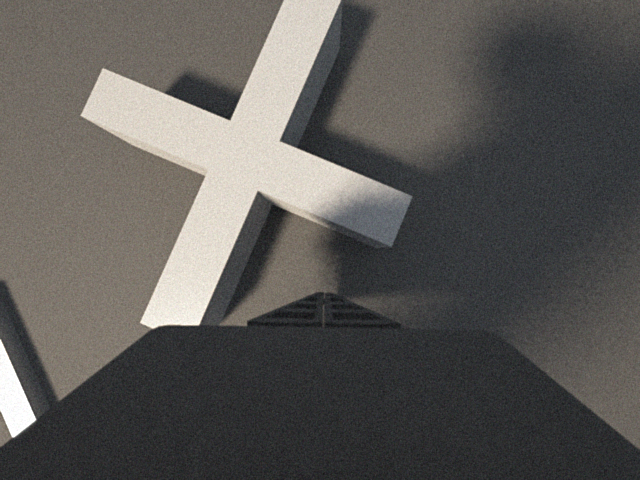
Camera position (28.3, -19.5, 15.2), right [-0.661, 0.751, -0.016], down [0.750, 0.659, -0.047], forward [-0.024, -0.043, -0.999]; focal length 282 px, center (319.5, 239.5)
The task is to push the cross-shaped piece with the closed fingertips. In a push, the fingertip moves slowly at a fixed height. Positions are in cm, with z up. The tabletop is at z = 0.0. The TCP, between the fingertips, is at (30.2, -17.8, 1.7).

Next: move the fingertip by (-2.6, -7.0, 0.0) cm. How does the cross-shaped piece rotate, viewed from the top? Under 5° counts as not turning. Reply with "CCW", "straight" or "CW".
straight

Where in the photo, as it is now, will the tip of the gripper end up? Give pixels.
(251, 170)

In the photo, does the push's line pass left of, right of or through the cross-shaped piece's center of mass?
Through it

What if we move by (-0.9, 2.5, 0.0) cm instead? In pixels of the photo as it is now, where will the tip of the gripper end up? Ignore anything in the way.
(377, 328)

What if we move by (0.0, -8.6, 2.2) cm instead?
(165, 176)

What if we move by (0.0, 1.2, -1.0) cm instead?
(342, 319)

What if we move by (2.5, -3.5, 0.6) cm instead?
(229, 298)

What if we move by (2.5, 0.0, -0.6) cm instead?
(290, 343)

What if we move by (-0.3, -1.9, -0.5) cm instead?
(298, 274)

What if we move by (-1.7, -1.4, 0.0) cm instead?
(325, 261)
